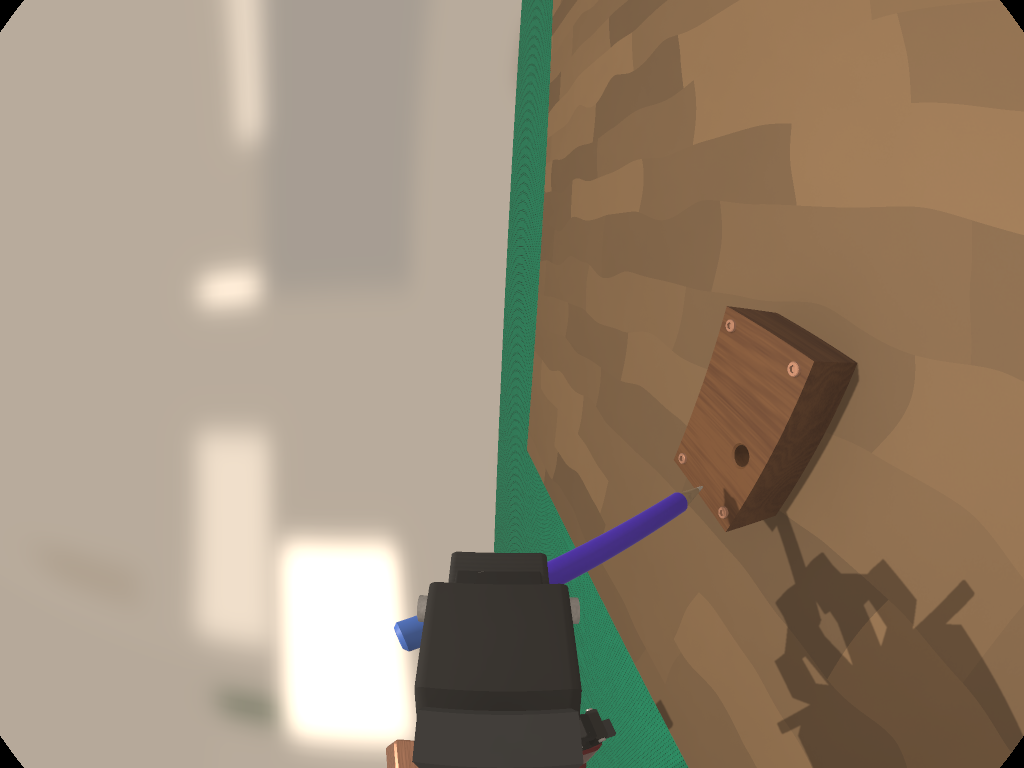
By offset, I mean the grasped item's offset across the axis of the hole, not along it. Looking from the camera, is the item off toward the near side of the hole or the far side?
Far side
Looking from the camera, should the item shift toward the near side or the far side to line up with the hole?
Near side
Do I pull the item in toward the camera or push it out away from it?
Pull it in toward the camera, 10 mm.
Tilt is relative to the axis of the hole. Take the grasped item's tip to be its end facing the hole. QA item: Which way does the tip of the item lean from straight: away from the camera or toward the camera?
The tip leans 15° away from the camera.
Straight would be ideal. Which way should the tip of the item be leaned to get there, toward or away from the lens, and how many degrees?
Toward the lens, 15°
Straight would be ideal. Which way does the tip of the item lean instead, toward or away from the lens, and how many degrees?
Away from the lens, 15°
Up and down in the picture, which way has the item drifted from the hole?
Down
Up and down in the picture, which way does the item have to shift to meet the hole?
Up
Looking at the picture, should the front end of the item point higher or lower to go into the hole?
lower
